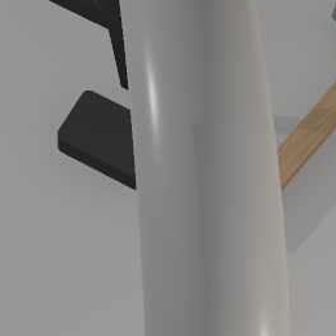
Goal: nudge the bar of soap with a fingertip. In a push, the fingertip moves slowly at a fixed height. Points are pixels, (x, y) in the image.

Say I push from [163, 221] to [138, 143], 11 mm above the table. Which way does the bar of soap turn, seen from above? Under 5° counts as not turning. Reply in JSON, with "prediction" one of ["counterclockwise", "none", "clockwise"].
{"prediction": "counterclockwise"}
